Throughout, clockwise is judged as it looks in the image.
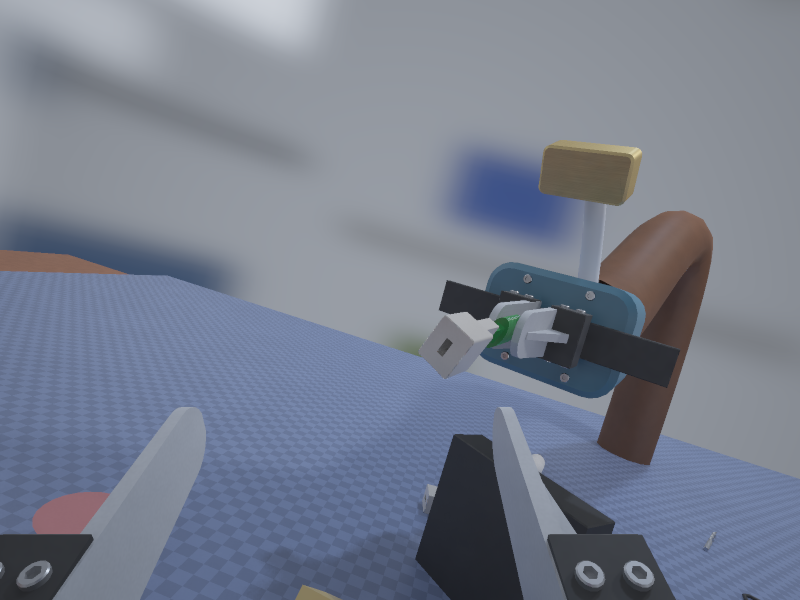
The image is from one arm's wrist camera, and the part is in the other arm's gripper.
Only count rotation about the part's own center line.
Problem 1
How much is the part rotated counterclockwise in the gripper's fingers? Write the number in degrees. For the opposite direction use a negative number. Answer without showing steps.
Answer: -23.6
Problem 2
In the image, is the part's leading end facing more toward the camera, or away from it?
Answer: toward
